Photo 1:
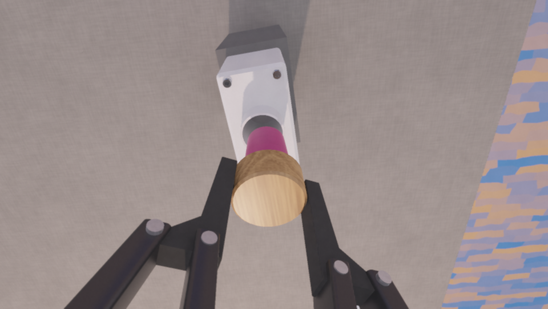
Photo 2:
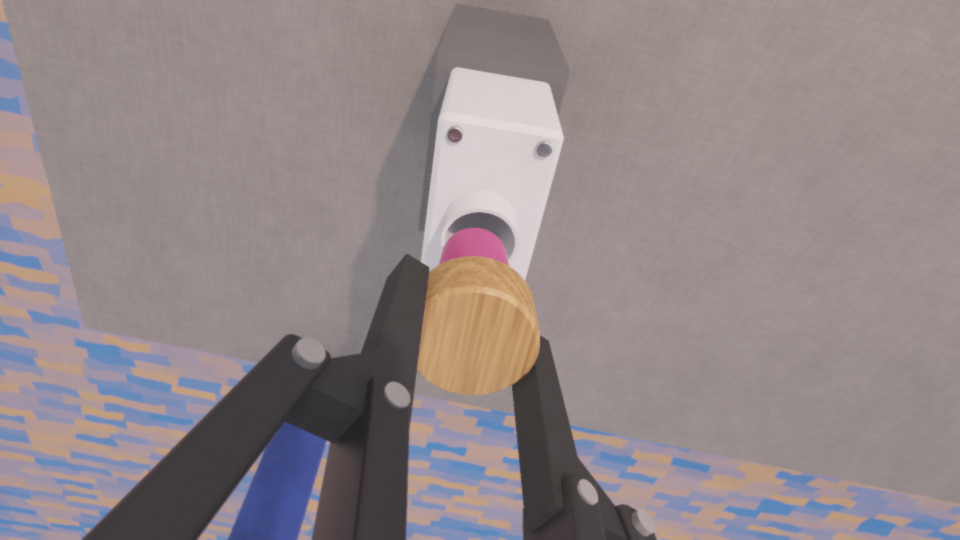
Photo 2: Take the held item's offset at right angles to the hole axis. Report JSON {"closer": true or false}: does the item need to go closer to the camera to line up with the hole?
{"closer": false}
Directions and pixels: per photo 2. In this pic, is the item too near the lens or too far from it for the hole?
Too near
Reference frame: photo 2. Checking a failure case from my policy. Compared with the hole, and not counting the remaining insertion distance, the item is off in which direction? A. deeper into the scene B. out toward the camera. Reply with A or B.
B
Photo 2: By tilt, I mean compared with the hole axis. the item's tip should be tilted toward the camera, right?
yes
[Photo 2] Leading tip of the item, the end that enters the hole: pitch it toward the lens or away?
Toward the lens
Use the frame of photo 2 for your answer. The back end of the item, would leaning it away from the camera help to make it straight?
Yes
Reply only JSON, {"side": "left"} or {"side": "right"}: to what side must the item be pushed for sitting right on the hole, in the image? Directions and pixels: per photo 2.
{"side": "right"}
